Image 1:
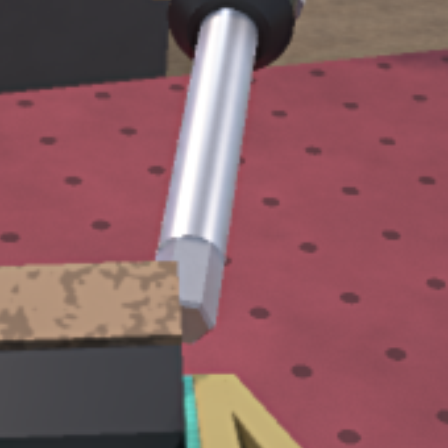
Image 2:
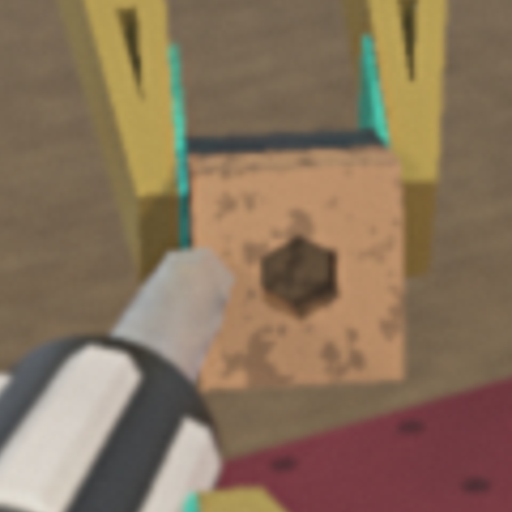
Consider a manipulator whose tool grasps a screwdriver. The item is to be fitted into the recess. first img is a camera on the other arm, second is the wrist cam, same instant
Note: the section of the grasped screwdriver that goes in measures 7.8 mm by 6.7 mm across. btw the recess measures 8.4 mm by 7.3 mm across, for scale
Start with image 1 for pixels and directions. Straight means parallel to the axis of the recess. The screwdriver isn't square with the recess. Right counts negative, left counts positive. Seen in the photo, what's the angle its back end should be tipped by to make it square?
9°
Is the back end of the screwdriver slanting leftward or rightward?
It slants rightward.
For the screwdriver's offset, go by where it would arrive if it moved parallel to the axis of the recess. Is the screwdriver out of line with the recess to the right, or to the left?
right
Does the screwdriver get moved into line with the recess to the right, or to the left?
left
